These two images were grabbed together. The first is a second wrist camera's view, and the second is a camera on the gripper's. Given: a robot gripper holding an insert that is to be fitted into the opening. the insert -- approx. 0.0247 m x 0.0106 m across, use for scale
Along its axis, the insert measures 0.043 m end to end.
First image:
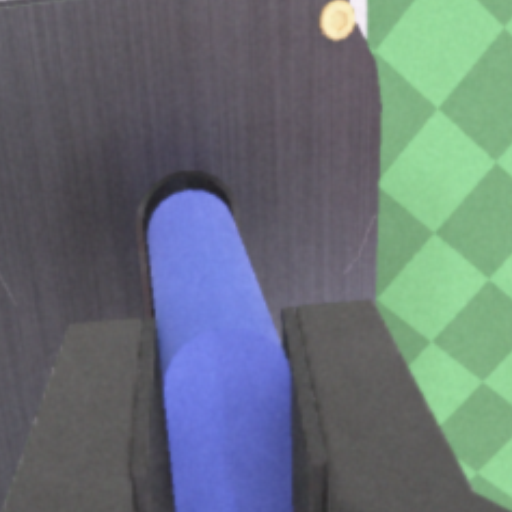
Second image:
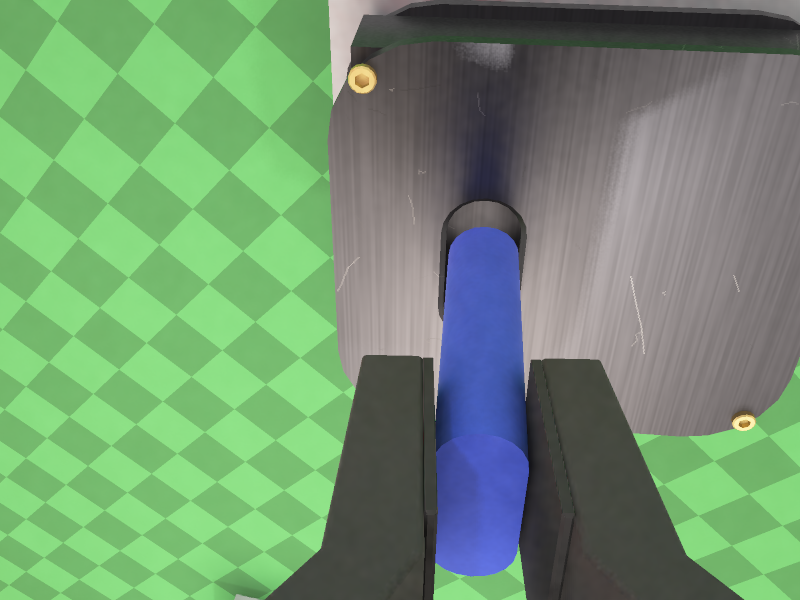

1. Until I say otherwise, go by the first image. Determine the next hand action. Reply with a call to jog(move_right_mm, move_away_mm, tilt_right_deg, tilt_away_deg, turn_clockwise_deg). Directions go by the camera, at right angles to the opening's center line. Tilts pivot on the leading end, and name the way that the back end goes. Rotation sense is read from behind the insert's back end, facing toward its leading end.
jog(0.0, 0.3, 0, -1, 0)
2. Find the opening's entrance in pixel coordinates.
(192, 277)
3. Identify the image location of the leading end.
(195, 289)
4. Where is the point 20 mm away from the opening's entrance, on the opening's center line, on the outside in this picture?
(205, 335)
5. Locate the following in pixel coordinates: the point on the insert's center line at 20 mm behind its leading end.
(209, 354)
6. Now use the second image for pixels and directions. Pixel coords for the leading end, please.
(480, 294)
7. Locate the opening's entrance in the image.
(480, 273)
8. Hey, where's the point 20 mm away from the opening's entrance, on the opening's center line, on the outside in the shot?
(479, 352)
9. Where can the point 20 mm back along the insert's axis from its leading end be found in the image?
(478, 379)
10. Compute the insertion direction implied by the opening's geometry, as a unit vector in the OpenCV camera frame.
[0.09, -0.59, 0.80]
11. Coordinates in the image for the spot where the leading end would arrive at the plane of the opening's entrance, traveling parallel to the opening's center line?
(480, 274)
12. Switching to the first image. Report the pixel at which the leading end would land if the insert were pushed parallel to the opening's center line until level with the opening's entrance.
(192, 275)
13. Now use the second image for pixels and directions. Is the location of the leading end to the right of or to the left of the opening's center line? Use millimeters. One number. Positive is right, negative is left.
0
